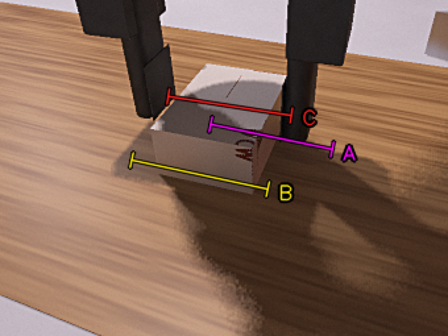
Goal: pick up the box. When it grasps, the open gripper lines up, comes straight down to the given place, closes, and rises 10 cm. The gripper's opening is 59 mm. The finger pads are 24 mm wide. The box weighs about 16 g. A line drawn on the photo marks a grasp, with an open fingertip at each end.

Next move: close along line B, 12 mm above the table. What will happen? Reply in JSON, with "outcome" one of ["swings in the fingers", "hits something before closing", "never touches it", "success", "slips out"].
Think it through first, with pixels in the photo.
Open fingertips: (131, 160) and (267, 189)
Way in: clear.
The fingers overlap it by 13 mm from their tips.
Width at the pads: 43 mm
Once gripped, the pads press on it head-on.
Weight: about 16 g
Center of mass: (227, 121), 29 mm horizontally from the middle of where it's gripped
The pads can hold that.
Answer: {"outcome": "success"}
